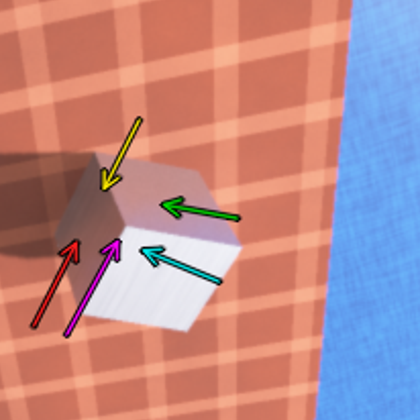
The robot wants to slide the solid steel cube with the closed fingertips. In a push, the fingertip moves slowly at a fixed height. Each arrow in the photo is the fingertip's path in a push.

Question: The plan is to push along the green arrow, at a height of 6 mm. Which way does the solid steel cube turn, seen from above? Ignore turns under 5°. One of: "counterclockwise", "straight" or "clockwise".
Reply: counterclockwise
